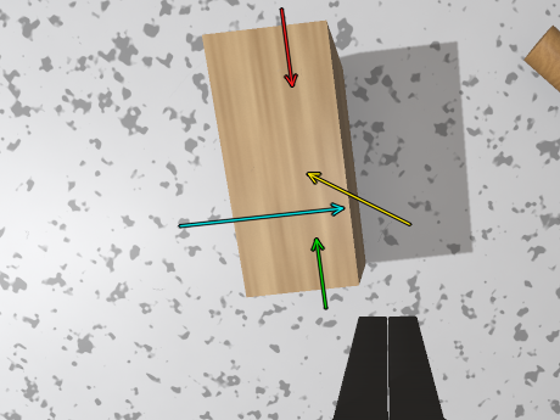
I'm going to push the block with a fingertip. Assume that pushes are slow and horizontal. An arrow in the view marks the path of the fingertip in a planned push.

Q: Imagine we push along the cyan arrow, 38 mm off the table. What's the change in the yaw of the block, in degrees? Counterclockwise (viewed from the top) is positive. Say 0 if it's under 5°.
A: 44
